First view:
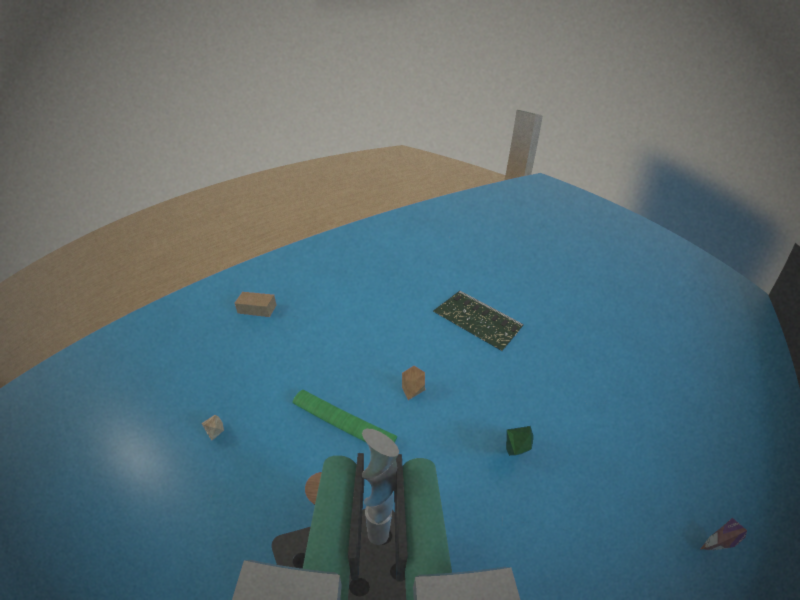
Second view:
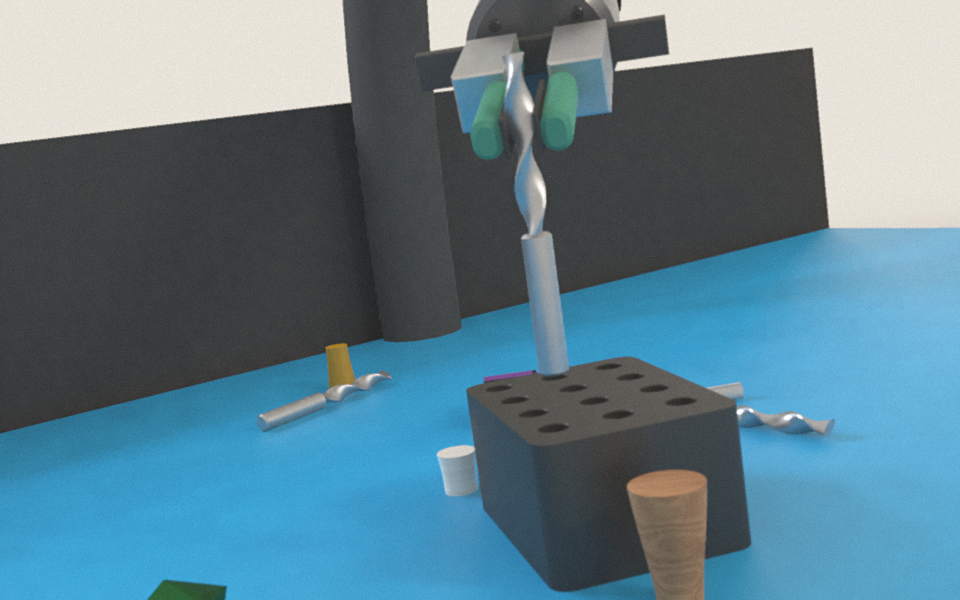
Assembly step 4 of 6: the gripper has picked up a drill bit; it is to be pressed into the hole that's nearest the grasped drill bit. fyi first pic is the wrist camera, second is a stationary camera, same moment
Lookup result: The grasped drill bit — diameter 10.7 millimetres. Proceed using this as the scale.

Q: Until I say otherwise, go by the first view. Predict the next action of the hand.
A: Shift the drill bit 2.4 mm to the right and 4.1 mm toward the top of the picture. Then slide it straight in.
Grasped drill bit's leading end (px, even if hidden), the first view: x=378, y=535
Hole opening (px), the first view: x=382, y=535
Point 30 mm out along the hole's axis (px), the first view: x=383, y=524
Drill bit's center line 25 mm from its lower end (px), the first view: x=378, y=525
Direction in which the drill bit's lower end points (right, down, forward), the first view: [-0.06, 0.77, 0.63]
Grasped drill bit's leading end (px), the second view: x=554, y=373
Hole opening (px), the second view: x=553, y=427
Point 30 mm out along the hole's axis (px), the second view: x=542, y=345
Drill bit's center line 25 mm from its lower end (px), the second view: x=545, y=304
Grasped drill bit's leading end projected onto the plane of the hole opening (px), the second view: x=561, y=423
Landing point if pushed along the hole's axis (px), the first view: x=378, y=541
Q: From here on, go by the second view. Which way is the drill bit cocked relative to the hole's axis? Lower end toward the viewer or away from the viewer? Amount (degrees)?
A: 0°
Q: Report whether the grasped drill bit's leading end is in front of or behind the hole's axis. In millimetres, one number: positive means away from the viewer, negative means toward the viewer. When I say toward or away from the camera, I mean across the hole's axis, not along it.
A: 3.7
